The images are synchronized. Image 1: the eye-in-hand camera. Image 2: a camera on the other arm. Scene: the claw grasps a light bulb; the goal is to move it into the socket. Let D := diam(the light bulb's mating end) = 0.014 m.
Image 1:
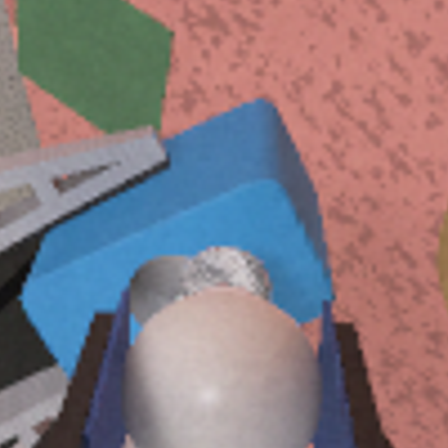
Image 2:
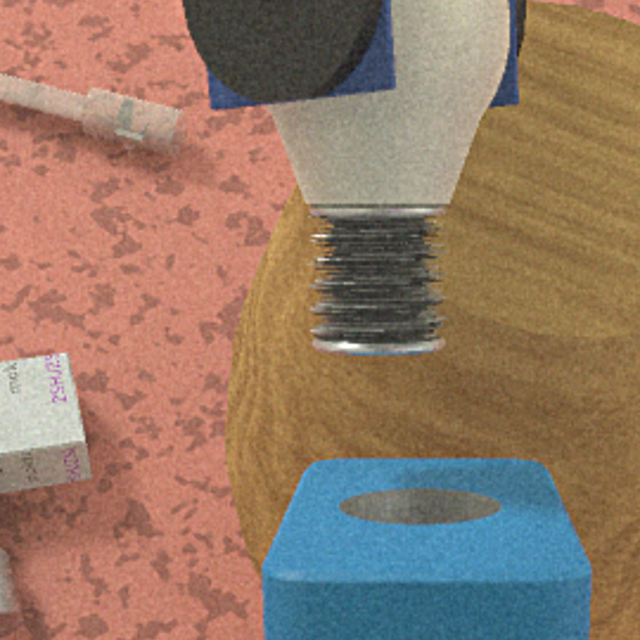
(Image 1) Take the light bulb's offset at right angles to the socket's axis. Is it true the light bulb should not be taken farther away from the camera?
No

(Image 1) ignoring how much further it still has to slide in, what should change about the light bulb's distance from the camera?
make it farther

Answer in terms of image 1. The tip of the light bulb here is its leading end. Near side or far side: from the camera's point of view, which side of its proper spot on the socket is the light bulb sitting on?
Near side

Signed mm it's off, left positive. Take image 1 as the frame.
-7.8 mm

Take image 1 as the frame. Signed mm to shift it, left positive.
7.8 mm

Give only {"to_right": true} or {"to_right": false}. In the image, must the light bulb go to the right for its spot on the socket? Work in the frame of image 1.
{"to_right": false}
